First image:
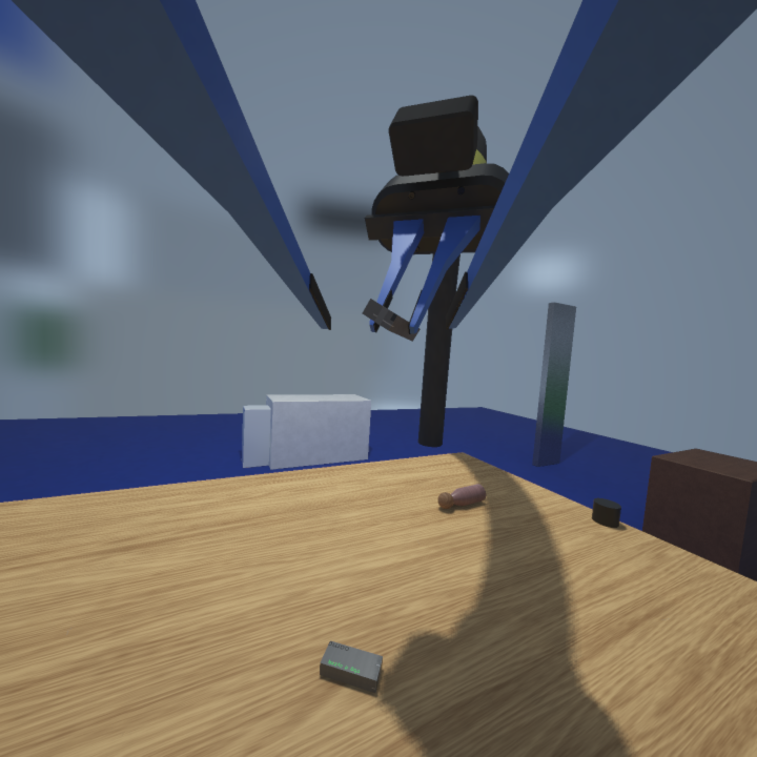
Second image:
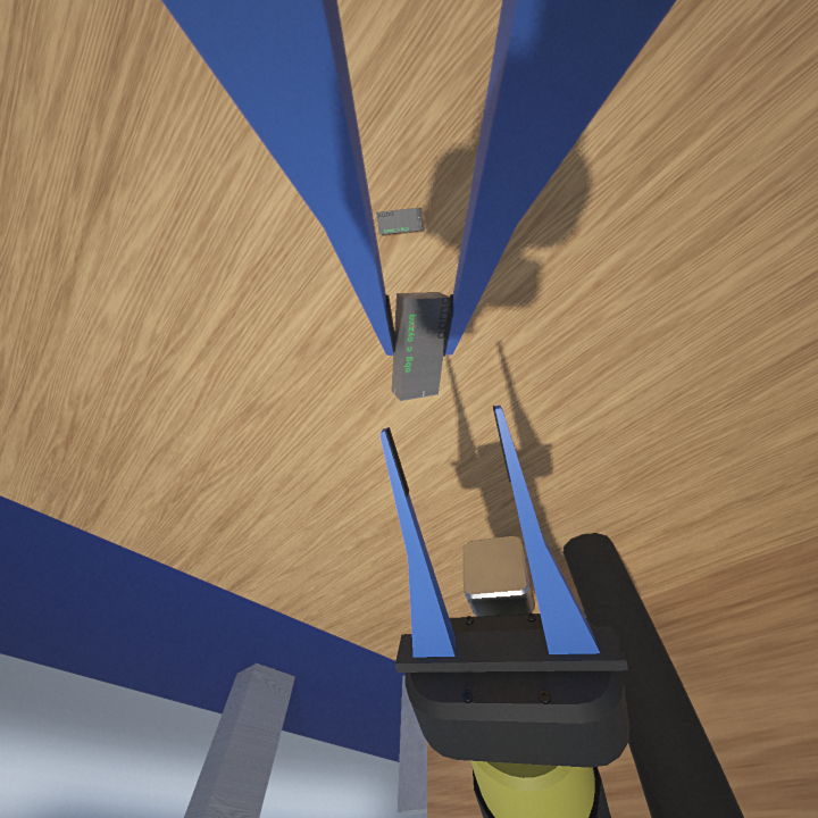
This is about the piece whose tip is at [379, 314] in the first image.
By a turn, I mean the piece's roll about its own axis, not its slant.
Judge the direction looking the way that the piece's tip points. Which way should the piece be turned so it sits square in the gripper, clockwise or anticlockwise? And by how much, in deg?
28° clockwise

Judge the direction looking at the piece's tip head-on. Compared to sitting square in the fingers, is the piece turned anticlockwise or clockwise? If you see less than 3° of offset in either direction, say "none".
clockwise

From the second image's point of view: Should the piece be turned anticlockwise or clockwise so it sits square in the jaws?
clockwise
